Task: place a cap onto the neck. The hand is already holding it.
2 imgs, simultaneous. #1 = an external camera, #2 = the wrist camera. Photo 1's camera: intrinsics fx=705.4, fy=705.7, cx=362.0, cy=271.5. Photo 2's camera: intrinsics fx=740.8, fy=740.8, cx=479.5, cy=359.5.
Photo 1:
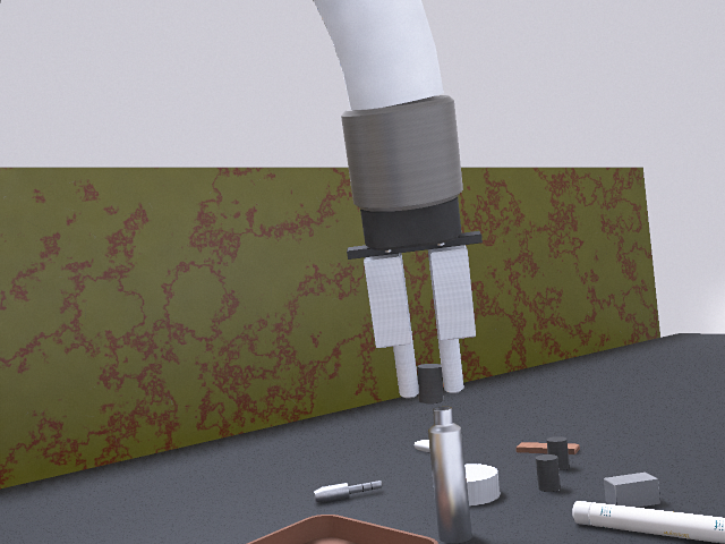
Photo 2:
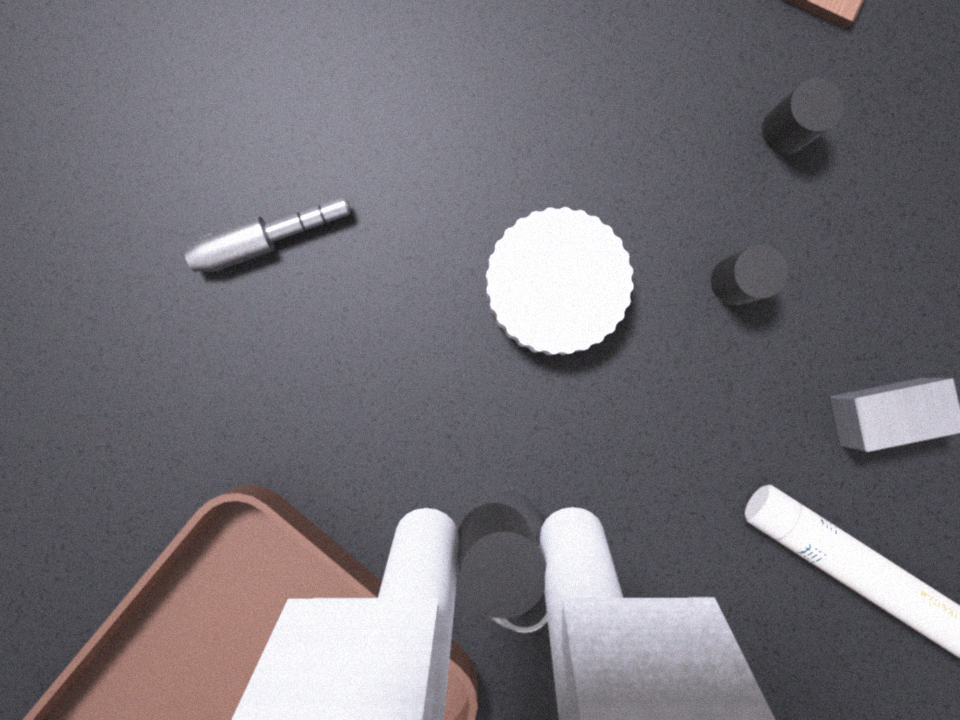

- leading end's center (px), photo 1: [431, 401]
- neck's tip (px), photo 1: [442, 408]
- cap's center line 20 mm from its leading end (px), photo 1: [430, 372]
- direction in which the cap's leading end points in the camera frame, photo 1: [0.04, 1.00, 0.05]
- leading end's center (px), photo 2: [494, 539]
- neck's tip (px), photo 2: [524, 603]
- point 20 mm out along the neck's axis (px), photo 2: [530, 633]
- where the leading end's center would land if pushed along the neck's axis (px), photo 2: [493, 536]
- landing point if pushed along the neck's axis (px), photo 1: [431, 404]
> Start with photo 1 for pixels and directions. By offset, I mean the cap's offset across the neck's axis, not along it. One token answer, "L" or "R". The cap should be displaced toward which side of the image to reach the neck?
R
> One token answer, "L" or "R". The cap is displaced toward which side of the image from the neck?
L
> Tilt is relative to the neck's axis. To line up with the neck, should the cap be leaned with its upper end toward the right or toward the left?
Its upper end should be leaned toward the left.
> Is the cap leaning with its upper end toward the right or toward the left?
Its upper end is leaning toward the right.
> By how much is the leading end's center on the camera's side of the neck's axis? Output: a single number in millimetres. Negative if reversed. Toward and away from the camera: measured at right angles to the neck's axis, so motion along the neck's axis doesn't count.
-15.3
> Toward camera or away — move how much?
15.3 mm toward the camera.
